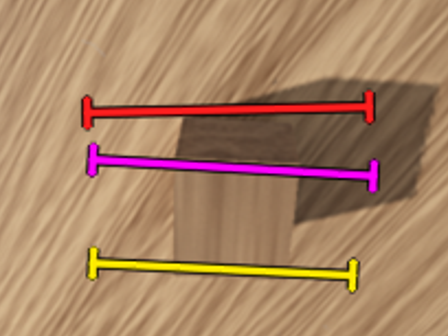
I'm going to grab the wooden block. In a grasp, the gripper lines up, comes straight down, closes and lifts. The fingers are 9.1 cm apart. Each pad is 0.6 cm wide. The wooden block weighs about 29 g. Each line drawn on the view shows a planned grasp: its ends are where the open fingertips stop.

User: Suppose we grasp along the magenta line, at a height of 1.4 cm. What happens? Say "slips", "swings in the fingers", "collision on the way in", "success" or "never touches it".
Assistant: success
